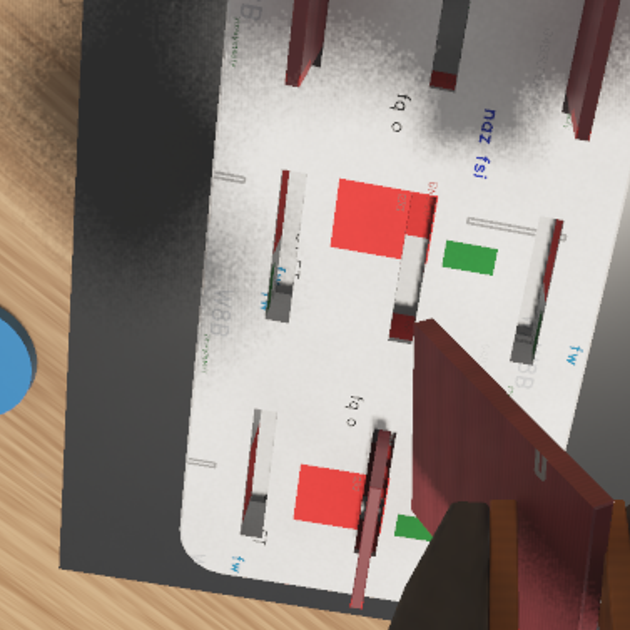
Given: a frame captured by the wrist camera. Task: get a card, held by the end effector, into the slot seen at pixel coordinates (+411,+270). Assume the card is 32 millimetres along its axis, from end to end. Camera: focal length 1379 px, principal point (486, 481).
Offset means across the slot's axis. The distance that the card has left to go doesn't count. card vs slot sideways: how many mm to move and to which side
4 mm, left
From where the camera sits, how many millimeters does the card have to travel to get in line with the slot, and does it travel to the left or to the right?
4 mm, to the left
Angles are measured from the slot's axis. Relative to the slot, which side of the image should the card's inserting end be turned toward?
Right
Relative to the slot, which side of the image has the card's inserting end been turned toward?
Left
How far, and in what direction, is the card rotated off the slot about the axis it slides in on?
11 degrees counterclockwise
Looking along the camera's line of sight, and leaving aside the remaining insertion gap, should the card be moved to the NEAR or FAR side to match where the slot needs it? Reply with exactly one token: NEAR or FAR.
FAR
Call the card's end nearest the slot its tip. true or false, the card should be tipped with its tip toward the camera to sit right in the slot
false
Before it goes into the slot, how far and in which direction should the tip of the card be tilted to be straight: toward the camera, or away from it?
7° away from the camera
